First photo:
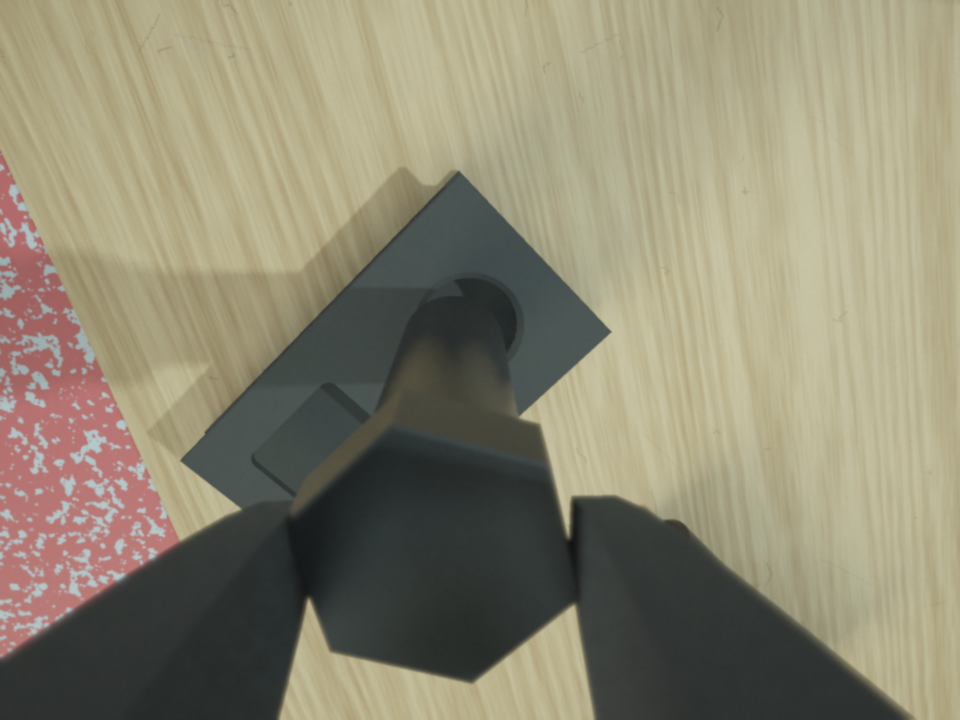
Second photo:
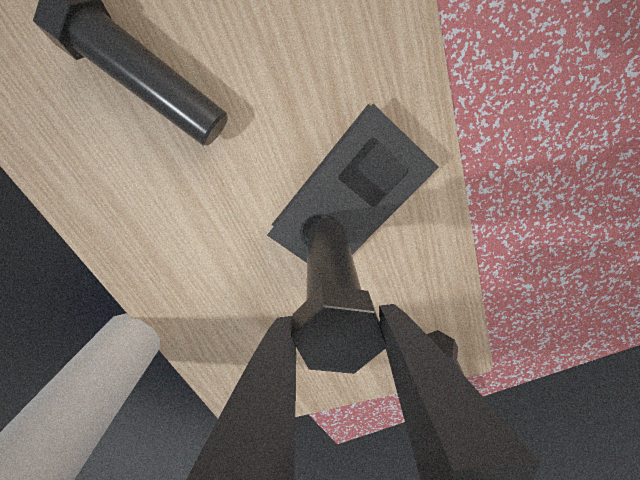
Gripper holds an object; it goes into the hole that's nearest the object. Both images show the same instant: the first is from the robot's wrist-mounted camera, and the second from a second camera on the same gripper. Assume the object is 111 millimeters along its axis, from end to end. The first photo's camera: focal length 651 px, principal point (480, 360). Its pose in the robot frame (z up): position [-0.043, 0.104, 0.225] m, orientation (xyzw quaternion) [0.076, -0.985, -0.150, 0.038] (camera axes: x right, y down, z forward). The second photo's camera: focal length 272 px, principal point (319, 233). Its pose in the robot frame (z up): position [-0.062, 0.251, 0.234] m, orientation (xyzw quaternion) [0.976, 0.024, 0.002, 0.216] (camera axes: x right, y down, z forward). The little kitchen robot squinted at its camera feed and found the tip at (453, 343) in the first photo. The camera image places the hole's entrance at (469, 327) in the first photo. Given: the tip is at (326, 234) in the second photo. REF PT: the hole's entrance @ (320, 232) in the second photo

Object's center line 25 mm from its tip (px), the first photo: (451, 369)
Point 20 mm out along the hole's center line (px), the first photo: (471, 344)
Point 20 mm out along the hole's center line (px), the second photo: (320, 243)
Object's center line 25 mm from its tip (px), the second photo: (328, 249)
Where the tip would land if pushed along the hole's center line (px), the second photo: (326, 229)
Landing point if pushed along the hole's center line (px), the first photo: (452, 335)

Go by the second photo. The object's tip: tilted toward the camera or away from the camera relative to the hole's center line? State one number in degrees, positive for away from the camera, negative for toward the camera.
0

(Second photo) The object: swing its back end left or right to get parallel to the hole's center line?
Left

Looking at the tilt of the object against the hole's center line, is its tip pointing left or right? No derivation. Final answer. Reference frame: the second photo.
Left

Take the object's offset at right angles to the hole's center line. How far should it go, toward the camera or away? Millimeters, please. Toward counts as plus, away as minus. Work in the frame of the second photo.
-3 mm

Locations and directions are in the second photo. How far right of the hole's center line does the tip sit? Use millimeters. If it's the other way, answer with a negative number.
5

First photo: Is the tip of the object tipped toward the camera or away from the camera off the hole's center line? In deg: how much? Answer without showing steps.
0°

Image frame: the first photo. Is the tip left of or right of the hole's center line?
Left
